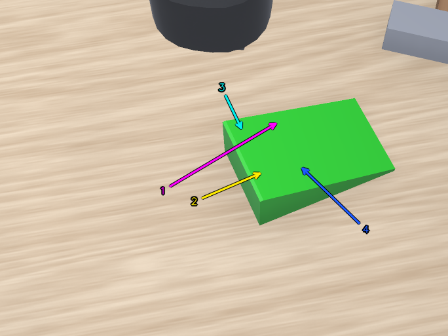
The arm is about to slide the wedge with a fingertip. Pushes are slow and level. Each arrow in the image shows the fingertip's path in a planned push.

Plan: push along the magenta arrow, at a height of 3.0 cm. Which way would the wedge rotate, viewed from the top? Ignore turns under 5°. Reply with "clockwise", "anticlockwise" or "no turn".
clockwise
